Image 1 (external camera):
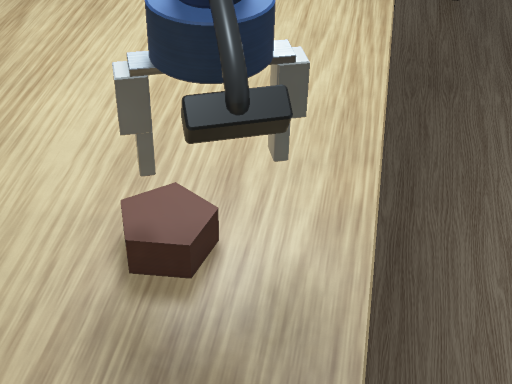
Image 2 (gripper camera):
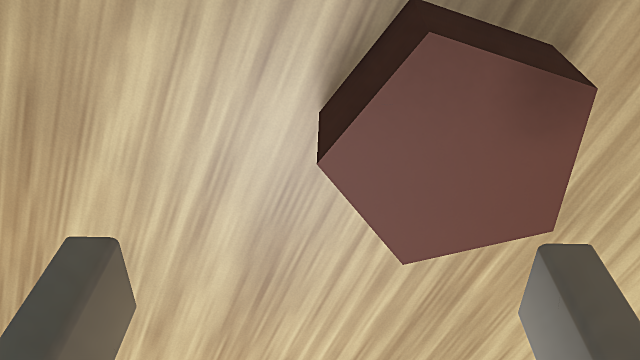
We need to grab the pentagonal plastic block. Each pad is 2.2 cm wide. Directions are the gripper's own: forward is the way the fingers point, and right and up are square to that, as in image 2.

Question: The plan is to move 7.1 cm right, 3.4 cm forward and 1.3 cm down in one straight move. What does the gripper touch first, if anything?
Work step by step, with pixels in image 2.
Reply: Path of the gripper's tip: [326, 276] to [572, 227]
Height above the table: 7.9 cm to 4.5 cm
Nothing is in the way.
Answer: Nothing

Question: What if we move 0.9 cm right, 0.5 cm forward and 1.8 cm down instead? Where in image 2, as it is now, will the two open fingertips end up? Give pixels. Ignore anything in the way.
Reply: [185, 312] and [538, 318]

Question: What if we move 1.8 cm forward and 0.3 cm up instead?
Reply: [150, 213] and [506, 218]
